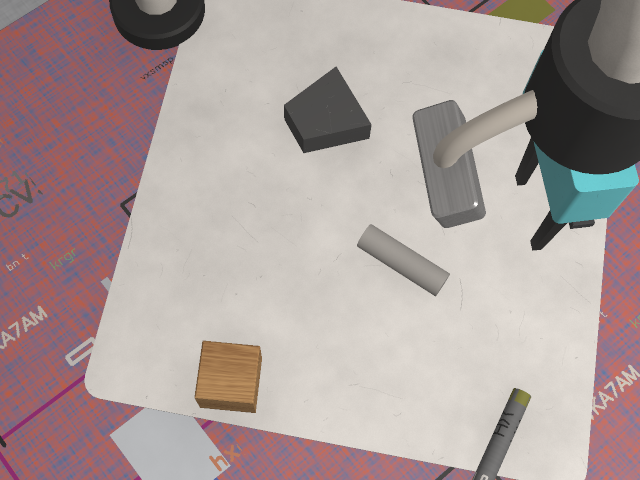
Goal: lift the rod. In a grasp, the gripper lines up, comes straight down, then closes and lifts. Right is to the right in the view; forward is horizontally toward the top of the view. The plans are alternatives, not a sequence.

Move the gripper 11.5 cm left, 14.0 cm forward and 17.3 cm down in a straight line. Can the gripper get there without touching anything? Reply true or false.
false

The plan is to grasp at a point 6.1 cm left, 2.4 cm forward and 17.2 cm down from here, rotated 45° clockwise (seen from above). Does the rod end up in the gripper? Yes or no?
Yes

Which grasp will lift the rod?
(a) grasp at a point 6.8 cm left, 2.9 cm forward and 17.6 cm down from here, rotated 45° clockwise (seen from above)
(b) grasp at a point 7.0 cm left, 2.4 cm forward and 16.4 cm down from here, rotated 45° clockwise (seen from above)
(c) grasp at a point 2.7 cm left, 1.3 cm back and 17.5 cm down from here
(a)
